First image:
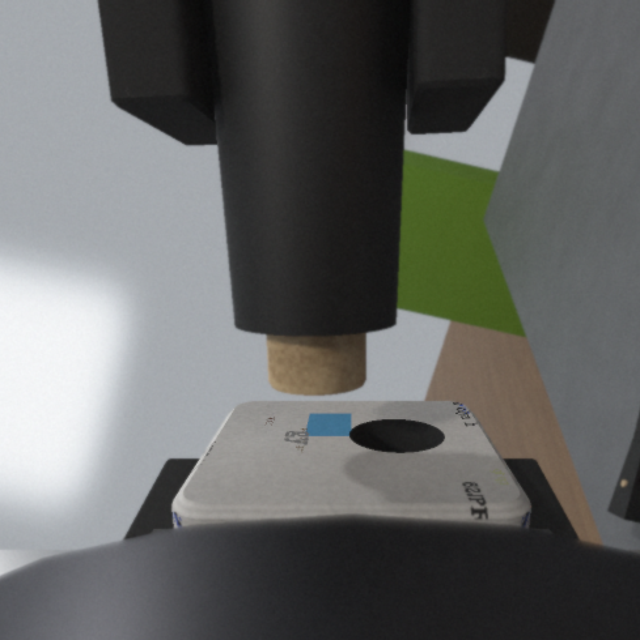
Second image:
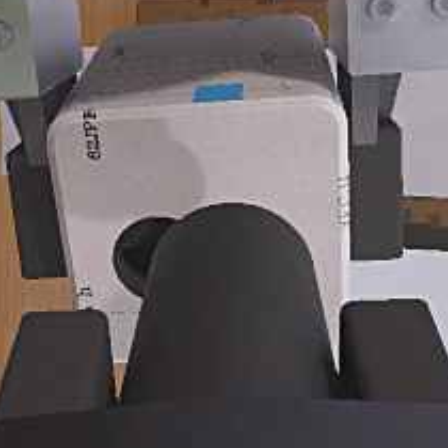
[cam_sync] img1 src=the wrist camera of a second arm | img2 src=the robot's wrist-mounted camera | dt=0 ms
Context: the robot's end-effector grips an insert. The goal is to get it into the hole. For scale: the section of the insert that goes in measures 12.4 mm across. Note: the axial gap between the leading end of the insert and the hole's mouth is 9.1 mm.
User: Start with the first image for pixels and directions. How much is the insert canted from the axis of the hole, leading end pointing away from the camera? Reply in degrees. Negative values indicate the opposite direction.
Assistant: -1

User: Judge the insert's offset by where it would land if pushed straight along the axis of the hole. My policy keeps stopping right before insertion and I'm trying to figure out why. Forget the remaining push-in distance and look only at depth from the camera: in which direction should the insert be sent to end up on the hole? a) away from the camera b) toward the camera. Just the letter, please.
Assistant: a

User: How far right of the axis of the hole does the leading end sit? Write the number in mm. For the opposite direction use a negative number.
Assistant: -10.6

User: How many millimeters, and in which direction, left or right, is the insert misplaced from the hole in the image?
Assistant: 10.6 mm, left

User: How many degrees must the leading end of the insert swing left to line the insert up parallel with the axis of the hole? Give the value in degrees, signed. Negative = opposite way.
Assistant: 0
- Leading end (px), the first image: (317, 383)
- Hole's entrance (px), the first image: (396, 434)
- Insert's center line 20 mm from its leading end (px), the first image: (313, 218)
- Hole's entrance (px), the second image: (160, 260)
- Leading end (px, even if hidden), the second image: (232, 248)
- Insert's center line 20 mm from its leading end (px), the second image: (231, 331)
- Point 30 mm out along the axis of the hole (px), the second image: (137, 379)
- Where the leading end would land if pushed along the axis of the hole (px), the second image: (233, 220)
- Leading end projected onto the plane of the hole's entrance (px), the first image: (319, 449)

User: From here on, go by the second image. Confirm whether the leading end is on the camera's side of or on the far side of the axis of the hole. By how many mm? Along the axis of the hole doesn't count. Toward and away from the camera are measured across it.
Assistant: 7.4 mm to the camera's side

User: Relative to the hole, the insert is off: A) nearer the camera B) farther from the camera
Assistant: A
